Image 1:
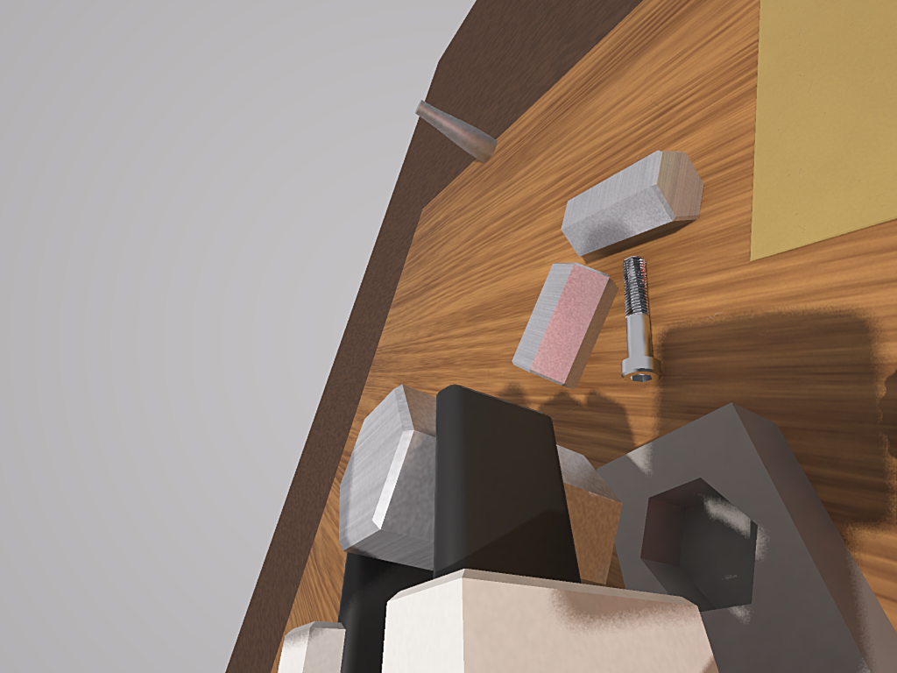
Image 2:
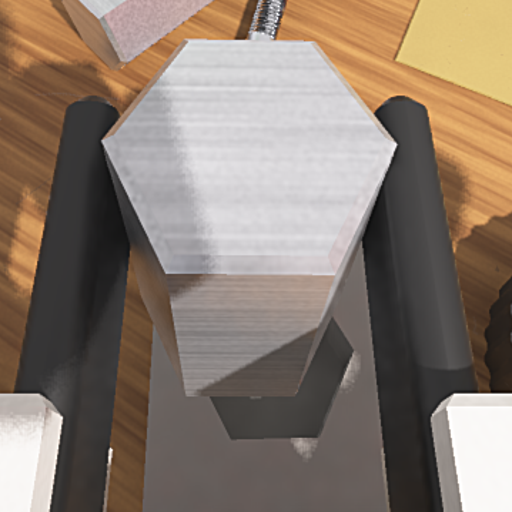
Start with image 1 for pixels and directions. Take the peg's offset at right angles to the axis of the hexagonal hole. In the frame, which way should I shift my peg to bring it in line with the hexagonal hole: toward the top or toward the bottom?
top
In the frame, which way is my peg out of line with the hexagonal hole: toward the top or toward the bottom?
bottom
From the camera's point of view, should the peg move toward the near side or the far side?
Toward the near side.
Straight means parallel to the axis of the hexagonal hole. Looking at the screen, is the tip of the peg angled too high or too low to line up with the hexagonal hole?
Too low
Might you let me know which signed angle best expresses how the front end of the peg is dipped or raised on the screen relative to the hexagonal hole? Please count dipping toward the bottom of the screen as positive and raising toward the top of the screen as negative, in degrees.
+3°
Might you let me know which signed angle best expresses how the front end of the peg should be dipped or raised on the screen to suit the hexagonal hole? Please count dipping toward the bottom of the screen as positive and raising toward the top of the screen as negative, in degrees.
-3°
